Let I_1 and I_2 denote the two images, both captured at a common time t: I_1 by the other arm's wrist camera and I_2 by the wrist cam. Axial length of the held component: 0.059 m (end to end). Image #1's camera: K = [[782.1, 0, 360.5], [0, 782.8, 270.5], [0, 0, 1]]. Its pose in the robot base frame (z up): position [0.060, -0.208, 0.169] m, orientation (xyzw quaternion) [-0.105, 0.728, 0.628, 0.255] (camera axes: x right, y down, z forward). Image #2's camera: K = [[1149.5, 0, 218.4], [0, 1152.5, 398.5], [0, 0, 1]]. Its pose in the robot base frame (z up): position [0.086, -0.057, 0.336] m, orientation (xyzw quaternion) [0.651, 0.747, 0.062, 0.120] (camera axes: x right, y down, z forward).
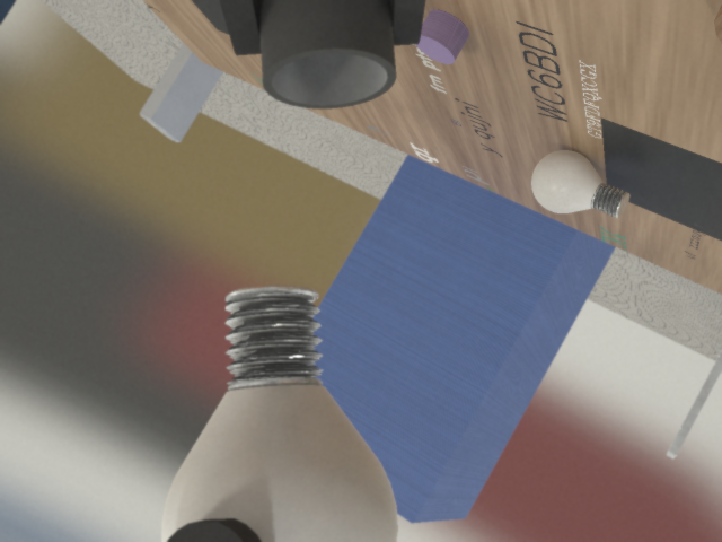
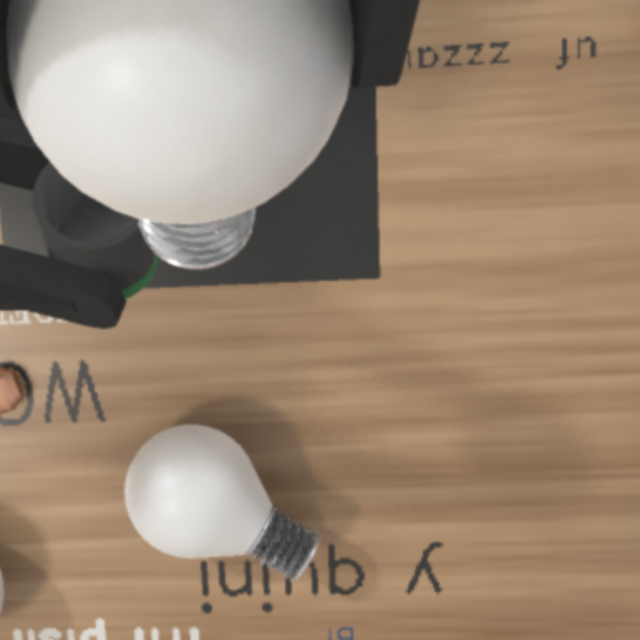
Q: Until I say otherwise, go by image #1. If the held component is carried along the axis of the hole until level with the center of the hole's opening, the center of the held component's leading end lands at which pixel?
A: (264, 145)
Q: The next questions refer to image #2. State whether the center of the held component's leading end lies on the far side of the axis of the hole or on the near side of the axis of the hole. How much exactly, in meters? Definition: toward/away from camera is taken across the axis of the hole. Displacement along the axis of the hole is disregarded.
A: near side, 0.0231 m
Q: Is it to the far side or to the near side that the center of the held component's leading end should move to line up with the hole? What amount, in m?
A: far side, 0.0231 m
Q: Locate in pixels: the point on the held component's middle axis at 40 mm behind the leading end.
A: (180, 46)
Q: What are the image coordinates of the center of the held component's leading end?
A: (197, 219)
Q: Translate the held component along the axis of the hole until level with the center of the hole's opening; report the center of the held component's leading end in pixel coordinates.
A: (202, 301)
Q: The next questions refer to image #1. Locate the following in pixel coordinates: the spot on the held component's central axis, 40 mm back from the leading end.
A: (281, 529)
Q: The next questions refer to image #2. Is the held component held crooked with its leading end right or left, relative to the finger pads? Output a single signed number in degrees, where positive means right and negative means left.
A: +1
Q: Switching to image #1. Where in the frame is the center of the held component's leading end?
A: (272, 293)
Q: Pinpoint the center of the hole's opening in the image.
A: (329, 81)
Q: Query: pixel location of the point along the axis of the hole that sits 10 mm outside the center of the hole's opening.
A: (334, 142)
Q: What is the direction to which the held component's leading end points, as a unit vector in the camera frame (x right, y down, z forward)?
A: [-0.06, -0.97, 0.22]
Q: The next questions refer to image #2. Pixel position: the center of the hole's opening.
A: (92, 195)
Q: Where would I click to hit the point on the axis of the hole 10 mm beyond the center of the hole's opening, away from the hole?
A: (85, 165)
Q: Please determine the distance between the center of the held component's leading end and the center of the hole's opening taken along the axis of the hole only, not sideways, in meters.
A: 0.0281 m
